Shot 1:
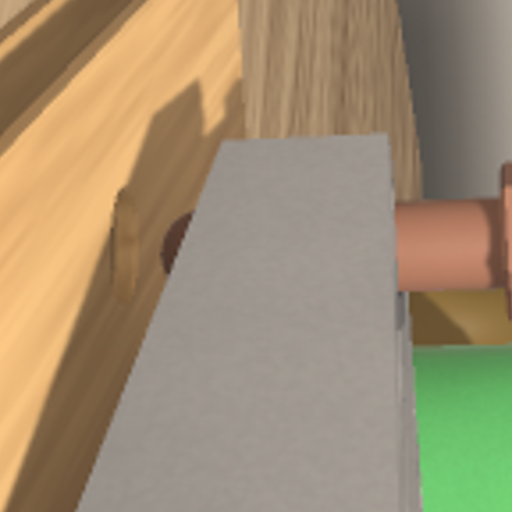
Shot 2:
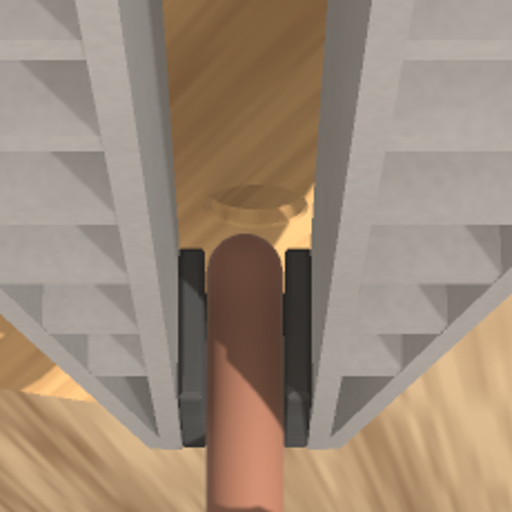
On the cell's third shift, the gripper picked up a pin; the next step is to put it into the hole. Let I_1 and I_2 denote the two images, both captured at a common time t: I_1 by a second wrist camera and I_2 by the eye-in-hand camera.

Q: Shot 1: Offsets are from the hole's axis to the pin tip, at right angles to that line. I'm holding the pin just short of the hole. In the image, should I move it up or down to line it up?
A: up

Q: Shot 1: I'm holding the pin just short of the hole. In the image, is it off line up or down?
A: down

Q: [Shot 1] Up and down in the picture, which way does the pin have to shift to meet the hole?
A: Up

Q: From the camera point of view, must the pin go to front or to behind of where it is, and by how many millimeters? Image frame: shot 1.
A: To front, 0.7 mm

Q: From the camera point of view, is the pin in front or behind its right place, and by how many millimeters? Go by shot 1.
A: Behind, 0.7 mm

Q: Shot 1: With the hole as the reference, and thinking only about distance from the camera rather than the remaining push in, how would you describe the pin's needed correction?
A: Closer to the camera
